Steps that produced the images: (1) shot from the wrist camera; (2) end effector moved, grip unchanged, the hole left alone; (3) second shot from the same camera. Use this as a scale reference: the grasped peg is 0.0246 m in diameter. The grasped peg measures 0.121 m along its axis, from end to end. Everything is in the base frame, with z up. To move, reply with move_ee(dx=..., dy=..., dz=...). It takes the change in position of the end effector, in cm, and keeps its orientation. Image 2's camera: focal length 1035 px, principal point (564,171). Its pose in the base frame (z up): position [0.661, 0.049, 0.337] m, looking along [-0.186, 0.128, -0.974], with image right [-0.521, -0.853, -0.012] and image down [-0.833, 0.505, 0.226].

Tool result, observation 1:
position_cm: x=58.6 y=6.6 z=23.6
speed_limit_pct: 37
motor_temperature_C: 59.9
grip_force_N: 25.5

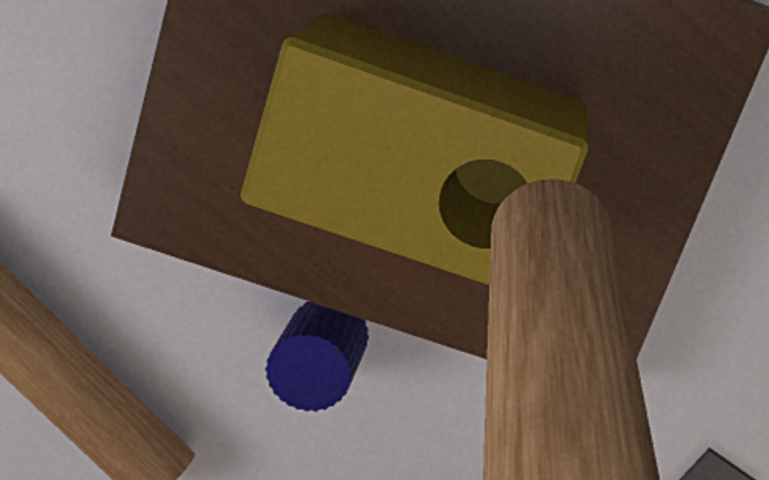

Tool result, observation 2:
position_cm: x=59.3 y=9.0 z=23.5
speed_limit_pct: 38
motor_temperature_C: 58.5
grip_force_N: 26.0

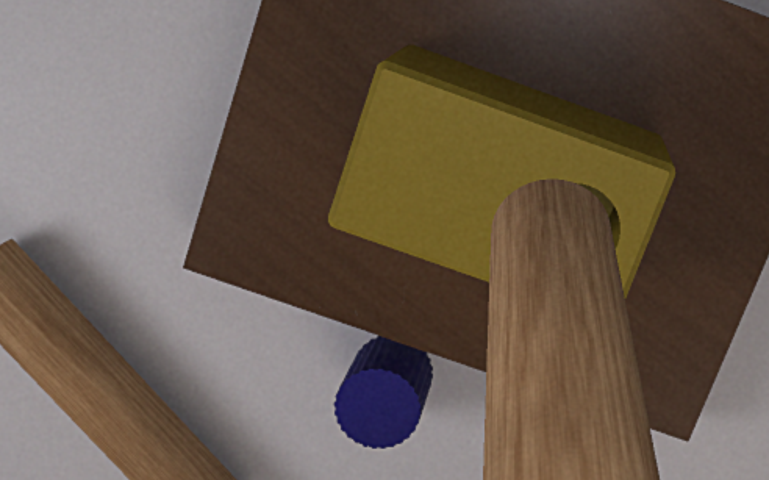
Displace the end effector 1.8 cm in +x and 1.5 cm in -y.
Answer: move_ee(dx=1.8, dy=-1.5, dz=0.0)
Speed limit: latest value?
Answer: 38%
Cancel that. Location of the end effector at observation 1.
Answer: x=58.6 y=6.6 z=23.6
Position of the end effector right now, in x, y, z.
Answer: x=59.3 y=9.0 z=23.5
